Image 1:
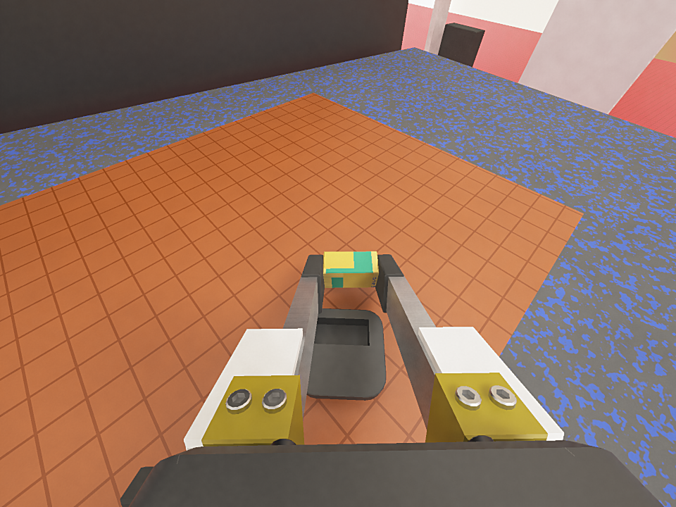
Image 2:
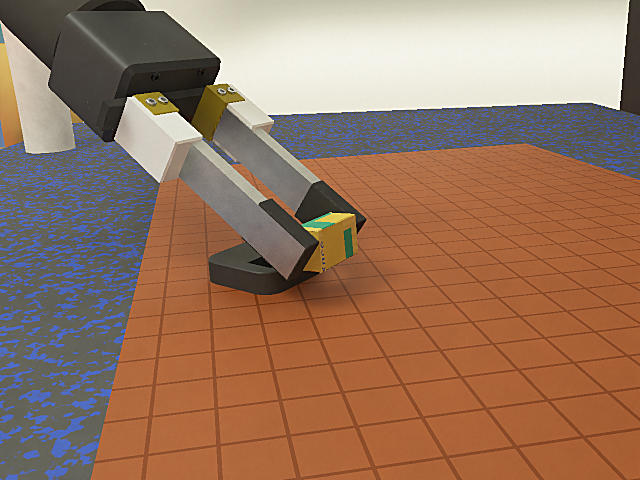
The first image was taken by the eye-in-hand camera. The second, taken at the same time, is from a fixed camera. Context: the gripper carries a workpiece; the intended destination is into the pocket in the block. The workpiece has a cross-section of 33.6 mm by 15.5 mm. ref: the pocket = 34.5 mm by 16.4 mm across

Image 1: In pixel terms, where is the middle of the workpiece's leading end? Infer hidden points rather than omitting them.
(349, 277)
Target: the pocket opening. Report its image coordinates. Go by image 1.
(341, 331)
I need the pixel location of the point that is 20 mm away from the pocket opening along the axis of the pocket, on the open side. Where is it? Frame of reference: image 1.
(341, 318)
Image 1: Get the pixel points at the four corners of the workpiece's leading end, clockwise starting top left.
(326, 268), (372, 268), (374, 287), (325, 287)
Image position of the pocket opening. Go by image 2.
(279, 256)
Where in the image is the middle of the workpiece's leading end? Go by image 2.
(328, 261)
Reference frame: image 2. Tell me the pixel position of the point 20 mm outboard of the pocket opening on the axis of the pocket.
(277, 220)
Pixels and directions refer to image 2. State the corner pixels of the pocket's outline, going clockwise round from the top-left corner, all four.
(247, 262), (288, 245), (311, 249), (270, 268)
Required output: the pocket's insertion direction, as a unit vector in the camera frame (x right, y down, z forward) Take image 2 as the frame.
[0.04, 0.95, 0.30]
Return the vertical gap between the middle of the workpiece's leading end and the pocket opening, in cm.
0.5 cm
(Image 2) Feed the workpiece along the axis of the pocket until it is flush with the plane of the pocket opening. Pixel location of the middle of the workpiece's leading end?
(328, 269)
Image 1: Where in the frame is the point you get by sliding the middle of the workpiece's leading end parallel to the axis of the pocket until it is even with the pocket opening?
(349, 281)
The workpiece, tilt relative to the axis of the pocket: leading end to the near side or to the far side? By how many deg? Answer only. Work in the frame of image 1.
far side, 3.9°
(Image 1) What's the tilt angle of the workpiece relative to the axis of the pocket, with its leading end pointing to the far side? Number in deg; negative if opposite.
3.9
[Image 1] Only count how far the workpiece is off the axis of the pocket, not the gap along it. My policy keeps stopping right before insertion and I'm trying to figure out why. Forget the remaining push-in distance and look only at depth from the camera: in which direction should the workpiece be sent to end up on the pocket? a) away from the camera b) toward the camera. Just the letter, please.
b
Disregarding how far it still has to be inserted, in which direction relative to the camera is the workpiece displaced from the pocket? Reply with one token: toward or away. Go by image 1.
away
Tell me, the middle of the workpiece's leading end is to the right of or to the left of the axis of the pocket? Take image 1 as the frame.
right
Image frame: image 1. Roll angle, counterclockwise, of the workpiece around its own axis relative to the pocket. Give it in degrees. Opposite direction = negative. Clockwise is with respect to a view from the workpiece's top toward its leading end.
2.8
